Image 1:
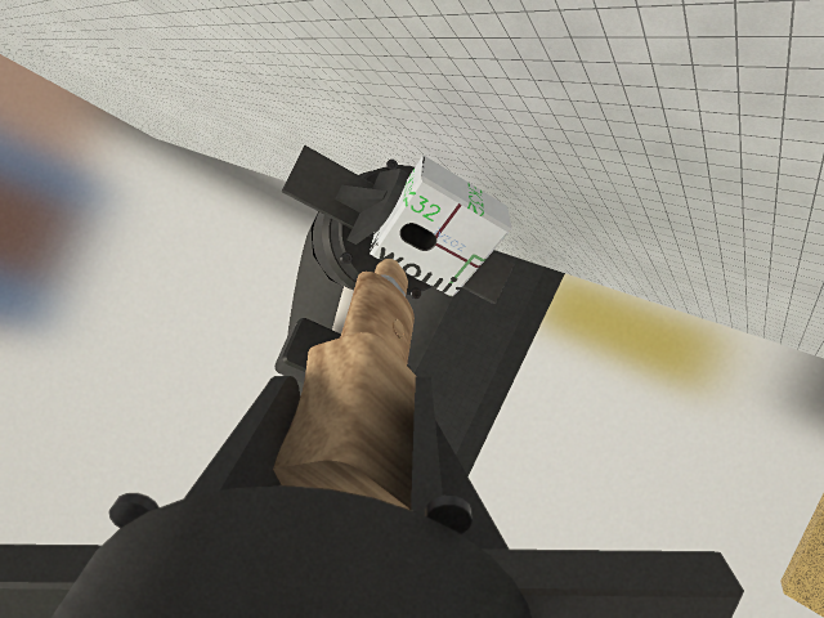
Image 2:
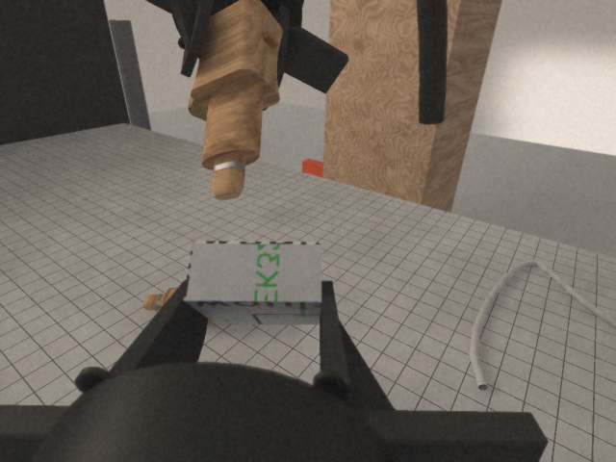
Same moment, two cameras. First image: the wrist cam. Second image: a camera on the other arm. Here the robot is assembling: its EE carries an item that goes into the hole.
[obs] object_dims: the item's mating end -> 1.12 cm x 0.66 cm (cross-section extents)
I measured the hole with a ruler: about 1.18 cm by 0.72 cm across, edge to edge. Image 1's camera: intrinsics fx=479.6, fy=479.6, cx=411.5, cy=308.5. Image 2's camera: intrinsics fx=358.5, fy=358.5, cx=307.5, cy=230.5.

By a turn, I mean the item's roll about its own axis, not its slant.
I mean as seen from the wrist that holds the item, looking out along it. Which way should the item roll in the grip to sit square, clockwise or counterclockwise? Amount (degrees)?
clockwise, 29°
